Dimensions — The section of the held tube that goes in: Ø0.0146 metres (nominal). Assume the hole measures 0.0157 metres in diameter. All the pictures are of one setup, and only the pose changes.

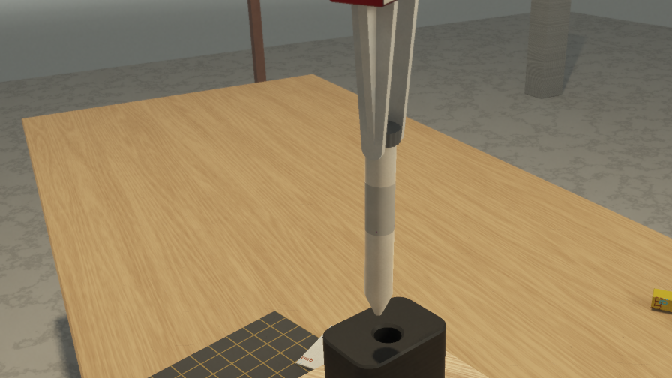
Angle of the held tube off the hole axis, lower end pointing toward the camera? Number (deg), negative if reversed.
-4
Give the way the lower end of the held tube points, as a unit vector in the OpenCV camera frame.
[0.01, 0.89, 0.46]
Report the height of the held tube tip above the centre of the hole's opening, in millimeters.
23.8 mm

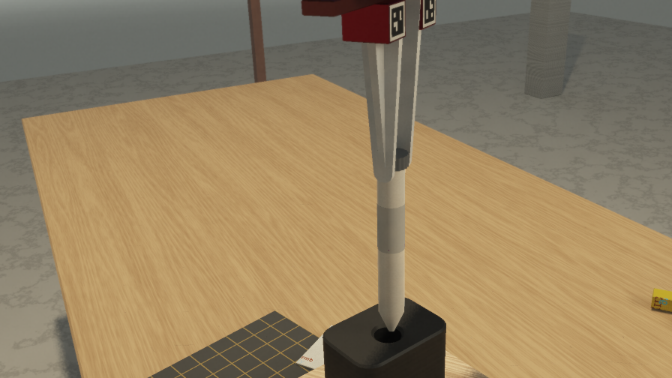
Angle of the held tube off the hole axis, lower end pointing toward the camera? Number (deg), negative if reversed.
1
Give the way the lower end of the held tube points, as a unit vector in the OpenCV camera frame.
[0.03, 0.92, 0.39]
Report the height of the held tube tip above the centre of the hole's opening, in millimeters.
1.6 mm

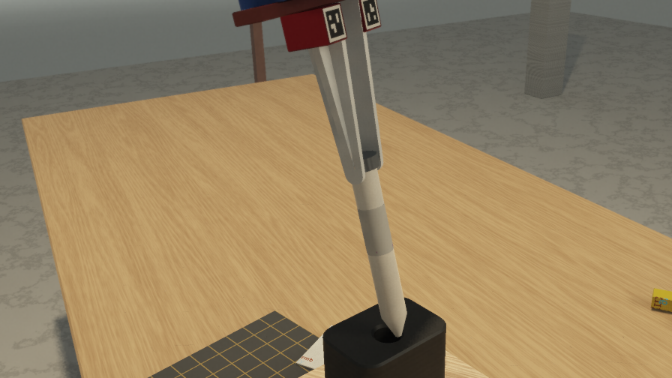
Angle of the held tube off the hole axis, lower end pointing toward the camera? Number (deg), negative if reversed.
6
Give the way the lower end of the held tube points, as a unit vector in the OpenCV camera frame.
[0.21, 0.93, 0.29]
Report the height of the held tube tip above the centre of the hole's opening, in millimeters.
0.5 mm

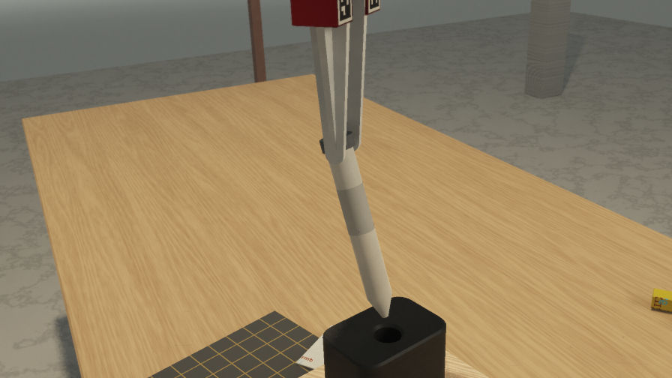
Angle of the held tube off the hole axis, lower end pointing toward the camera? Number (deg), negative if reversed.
8
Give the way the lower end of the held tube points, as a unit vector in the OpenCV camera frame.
[0.26, 0.93, 0.25]
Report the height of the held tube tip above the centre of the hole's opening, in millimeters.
10.3 mm

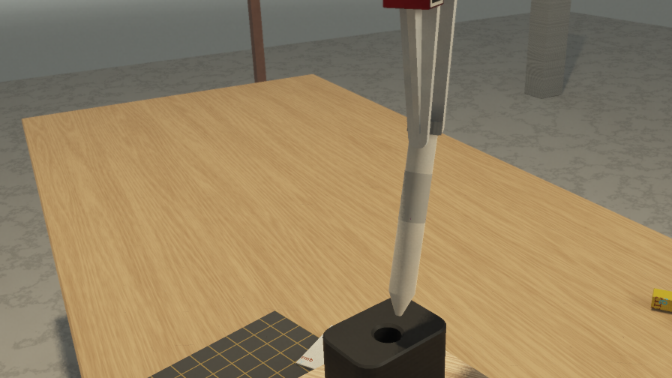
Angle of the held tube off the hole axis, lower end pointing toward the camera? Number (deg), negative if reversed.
16
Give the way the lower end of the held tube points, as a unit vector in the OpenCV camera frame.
[-0.12, 0.98, 0.13]
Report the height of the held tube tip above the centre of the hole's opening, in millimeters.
17.7 mm

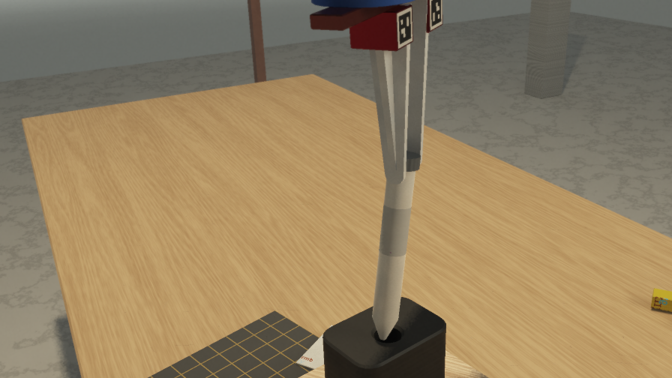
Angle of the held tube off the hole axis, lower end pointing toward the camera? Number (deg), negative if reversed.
7
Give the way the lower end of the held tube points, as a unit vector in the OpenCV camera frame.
[-0.08, 0.95, 0.29]
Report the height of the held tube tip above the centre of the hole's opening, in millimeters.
0.6 mm

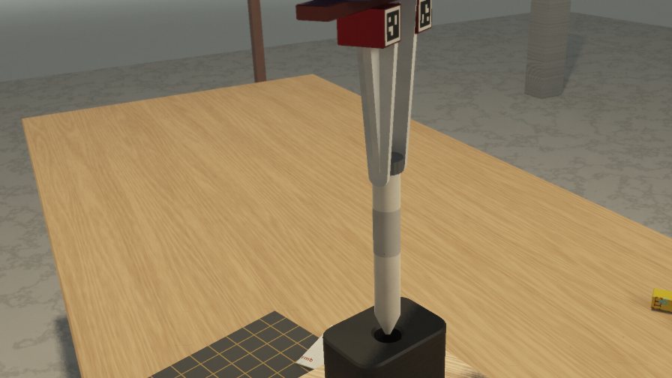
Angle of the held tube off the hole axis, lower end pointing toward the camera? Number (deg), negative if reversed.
0
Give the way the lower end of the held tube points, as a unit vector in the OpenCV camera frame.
[0.04, 0.92, 0.40]
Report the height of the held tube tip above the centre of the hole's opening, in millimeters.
0.1 mm

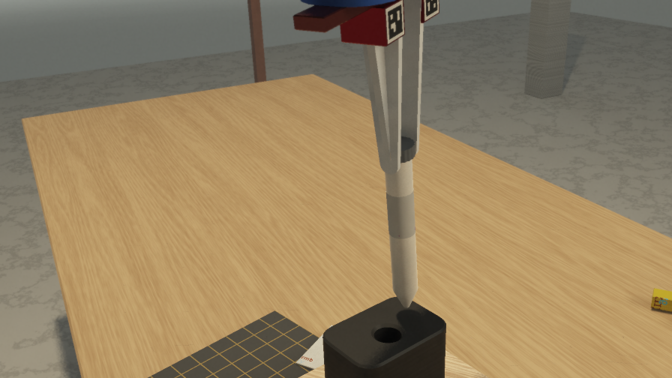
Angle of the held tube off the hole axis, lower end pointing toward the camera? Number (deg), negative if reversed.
-6
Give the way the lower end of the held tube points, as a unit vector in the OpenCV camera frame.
[0.09, 0.87, 0.49]
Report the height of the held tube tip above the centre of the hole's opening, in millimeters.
5.4 mm
